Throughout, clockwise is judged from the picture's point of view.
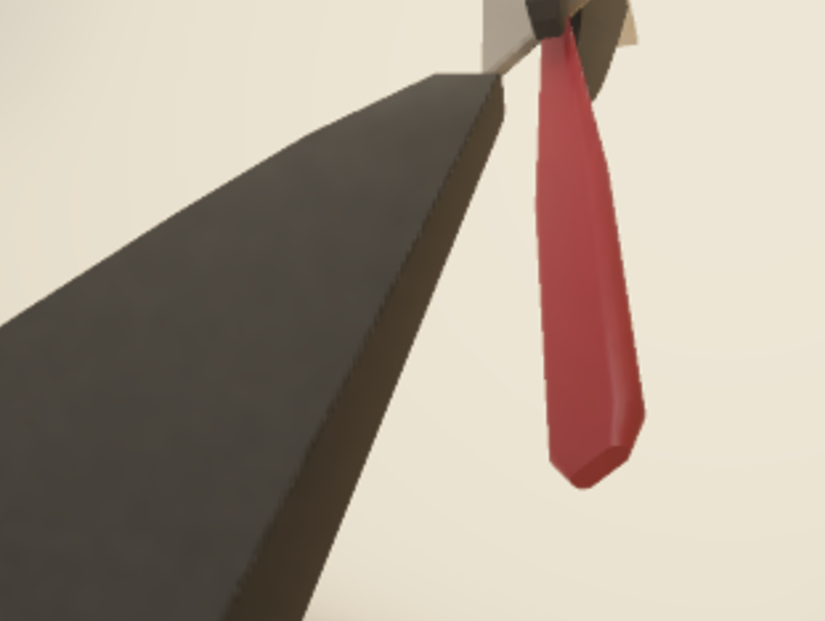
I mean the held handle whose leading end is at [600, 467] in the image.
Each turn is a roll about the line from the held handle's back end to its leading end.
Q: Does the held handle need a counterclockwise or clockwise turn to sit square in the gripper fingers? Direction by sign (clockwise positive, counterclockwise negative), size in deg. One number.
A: +32
